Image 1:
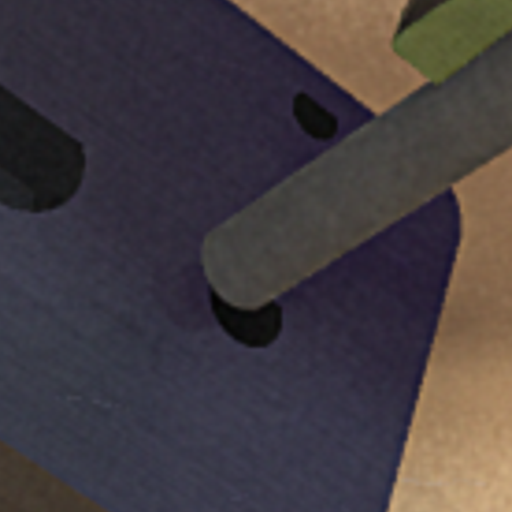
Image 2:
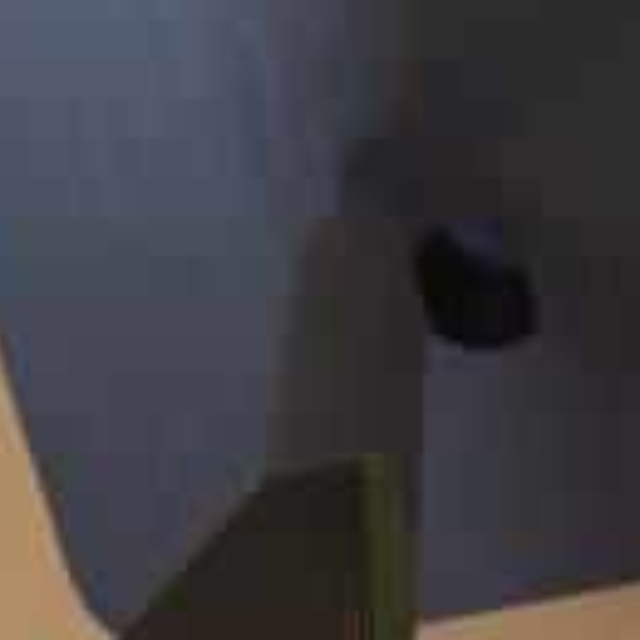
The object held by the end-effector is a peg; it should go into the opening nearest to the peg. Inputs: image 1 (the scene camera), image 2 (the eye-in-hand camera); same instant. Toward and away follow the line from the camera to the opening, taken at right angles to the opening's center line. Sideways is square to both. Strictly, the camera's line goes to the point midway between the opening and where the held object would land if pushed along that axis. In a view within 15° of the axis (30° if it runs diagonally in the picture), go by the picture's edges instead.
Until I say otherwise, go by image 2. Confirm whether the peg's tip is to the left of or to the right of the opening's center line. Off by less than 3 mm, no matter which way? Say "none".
Left

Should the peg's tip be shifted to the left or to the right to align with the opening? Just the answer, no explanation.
Right

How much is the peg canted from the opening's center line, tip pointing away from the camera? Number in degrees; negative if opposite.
-2

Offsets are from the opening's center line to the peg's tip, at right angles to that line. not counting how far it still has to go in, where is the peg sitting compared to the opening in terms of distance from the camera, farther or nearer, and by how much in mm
nearer, 5.7 mm

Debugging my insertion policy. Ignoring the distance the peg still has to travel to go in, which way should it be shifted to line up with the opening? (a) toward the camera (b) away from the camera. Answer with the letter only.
b
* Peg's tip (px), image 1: [237, 267]
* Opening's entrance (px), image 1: [246, 306]
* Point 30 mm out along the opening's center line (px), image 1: [398, 198]
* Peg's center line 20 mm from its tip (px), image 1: [347, 194]
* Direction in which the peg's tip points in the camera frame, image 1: [-0.61, 0.41, 0.68]
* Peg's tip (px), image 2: [370, 275]
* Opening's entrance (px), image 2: [482, 281]
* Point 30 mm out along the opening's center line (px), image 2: [479, 508]
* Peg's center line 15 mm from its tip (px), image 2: [359, 395]
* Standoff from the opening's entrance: 11.4 mm
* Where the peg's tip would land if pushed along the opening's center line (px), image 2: [378, 204]
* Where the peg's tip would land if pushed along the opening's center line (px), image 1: [183, 307]

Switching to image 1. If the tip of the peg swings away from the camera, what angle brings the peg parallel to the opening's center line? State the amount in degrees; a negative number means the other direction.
1

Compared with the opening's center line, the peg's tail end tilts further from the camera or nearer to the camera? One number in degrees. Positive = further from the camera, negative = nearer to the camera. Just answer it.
1
